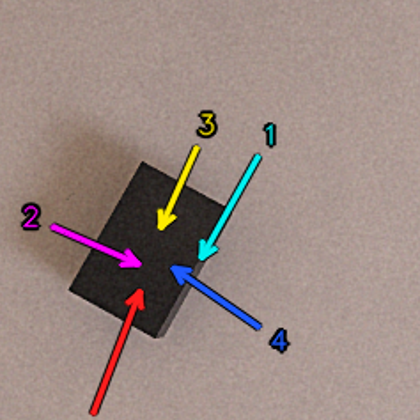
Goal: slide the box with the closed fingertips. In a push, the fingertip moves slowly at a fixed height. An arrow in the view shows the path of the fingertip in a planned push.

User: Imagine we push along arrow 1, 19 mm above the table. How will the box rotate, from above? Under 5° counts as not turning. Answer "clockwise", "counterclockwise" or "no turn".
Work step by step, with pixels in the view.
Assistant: The push goes from [258, 156] to [201, 257].
In the view, it goes mostly down.
The center of mass is at [153, 250].
The push's line passes right of the center of mass.
Pushing down, right of the center of mass, turns it clockwise.
Answer: clockwise
